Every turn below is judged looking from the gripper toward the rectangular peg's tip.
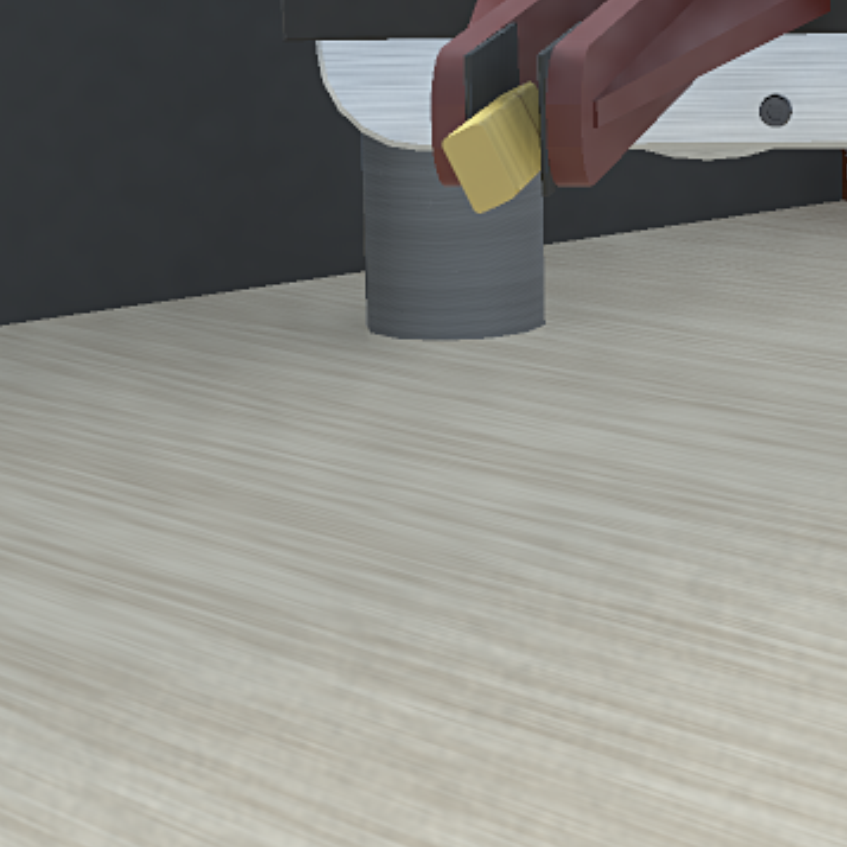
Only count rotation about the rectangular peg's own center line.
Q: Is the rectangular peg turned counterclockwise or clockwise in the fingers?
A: Clockwise
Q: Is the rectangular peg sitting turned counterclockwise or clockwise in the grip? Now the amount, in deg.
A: Clockwise, 25°
